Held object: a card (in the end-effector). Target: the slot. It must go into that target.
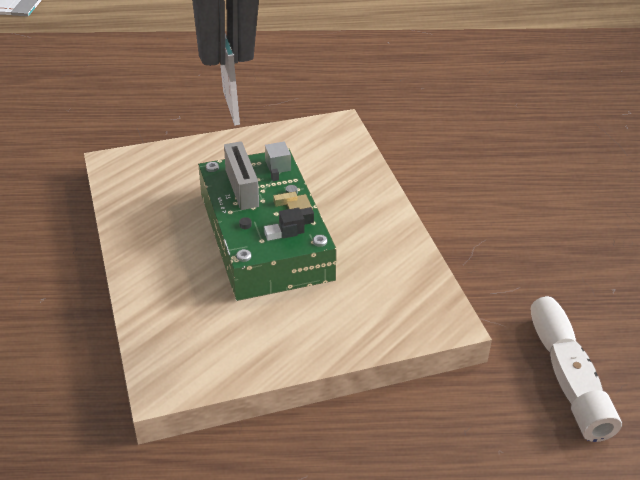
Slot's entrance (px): [240, 162]
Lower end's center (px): [231, 108]
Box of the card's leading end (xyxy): [223, 91, 239, 125]
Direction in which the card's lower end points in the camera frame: [0.01, 0.72, 0.69]
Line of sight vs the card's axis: 55 deg
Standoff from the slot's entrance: 32.9 mm
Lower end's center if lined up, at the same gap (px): [236, 97]
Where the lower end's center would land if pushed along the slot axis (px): [235, 173]
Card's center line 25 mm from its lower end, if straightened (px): [227, 52]

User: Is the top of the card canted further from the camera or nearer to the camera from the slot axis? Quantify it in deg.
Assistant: Nearer, 2 deg

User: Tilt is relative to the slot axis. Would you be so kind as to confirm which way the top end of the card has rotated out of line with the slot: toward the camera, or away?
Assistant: Toward

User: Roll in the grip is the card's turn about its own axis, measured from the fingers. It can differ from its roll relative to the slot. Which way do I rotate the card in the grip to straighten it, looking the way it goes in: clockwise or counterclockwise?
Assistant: counterclockwise

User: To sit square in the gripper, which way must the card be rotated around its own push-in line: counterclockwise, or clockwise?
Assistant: It must be rotated counterclockwise, by 4 degrees.

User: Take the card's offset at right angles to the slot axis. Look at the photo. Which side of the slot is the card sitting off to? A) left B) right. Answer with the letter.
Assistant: A

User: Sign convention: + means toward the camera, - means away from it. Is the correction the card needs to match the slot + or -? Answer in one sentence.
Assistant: The correction is -.

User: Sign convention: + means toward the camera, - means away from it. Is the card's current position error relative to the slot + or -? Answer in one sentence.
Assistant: The error is +.

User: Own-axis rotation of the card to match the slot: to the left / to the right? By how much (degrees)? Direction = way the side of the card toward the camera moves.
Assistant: Right, 2 deg
